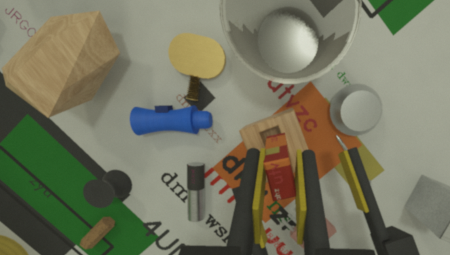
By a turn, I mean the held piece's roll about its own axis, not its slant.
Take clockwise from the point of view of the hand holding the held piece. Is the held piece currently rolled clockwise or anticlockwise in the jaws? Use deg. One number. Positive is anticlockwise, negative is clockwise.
14
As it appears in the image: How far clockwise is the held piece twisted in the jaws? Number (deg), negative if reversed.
-14
